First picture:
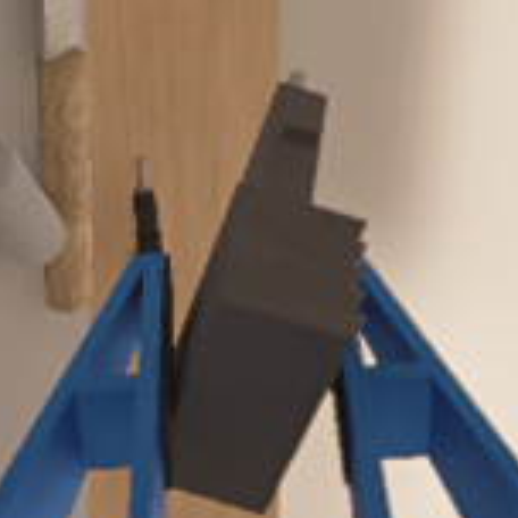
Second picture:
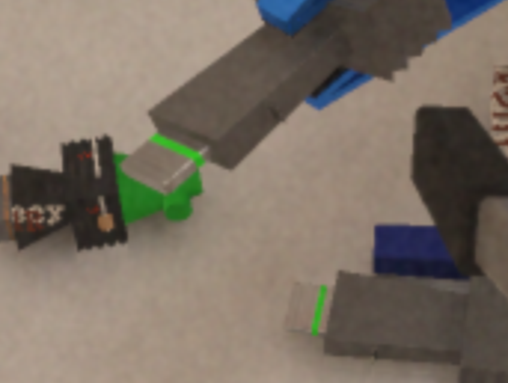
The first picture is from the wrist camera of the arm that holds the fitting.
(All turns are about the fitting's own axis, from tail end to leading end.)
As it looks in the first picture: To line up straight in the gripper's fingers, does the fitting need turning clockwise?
No
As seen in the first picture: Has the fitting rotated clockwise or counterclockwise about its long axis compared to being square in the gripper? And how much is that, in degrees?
Clockwise, 19 deg
